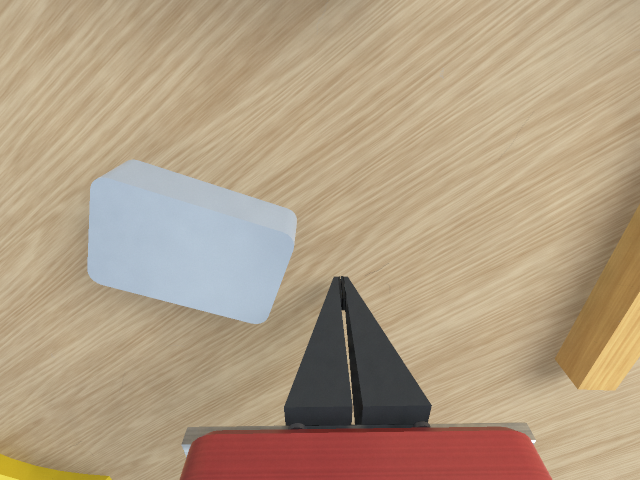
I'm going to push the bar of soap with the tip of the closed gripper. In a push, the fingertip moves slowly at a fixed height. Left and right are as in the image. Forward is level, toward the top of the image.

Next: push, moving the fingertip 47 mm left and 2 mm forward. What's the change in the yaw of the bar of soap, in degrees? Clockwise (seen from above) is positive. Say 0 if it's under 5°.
11

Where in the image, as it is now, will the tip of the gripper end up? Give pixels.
(248, 278)

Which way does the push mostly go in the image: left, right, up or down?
left

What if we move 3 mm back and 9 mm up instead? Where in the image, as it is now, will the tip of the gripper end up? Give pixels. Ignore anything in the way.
(341, 297)

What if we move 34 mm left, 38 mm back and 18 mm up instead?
(275, 362)
